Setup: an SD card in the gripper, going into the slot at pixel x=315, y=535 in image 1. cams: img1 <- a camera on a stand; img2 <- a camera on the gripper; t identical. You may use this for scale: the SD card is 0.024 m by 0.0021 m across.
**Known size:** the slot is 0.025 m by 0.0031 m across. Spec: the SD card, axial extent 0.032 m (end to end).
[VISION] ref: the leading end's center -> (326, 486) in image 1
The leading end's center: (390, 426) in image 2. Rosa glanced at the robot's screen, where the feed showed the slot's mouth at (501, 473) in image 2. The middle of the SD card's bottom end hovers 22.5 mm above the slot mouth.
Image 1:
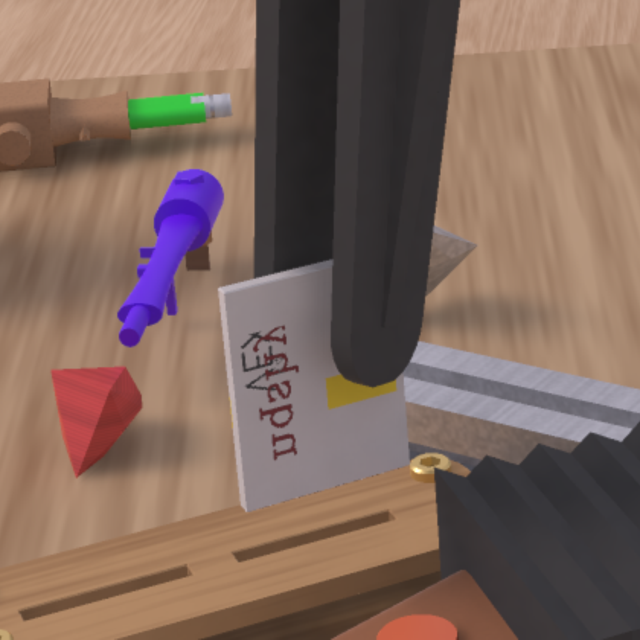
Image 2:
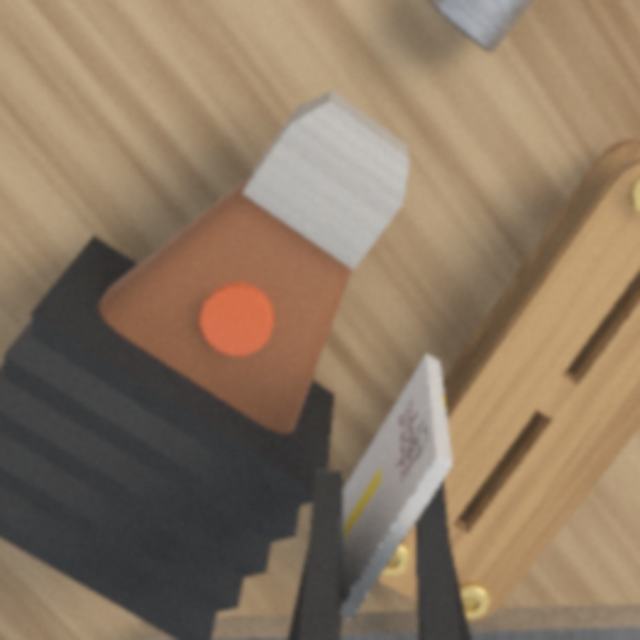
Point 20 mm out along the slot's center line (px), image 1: (304, 415)
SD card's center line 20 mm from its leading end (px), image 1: (314, 352)
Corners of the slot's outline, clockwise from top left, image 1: (232, 552), (388, 509), (396, 518), (239, 561)
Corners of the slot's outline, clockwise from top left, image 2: (536, 410), (552, 419), (467, 534), (451, 525)
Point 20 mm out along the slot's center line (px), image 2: (513, 535)
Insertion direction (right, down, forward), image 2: [0.00, -0.39, 0.92]
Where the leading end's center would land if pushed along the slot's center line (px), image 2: (389, 366)
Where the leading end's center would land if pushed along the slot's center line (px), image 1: (339, 629)
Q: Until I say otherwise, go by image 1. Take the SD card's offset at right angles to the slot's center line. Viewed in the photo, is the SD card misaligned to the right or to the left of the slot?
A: Right
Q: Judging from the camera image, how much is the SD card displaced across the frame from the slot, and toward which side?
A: 2.2 mm toward the right
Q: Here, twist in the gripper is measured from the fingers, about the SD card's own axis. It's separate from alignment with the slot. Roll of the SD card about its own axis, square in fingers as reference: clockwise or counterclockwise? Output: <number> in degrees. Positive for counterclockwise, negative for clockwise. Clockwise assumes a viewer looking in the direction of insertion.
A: -29
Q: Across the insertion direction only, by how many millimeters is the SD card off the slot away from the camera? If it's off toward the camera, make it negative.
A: -26.6 mm
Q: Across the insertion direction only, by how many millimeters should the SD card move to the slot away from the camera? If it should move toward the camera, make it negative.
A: +26.6 mm
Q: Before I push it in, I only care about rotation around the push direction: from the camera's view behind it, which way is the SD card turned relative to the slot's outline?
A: Counterclockwise
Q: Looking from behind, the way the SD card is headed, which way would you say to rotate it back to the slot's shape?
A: Clockwise.
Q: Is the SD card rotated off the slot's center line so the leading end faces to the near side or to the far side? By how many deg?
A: 0°
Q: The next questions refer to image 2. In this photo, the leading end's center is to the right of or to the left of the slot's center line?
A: Left
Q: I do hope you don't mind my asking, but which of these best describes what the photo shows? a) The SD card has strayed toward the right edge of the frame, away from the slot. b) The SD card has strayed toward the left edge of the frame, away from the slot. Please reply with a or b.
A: b
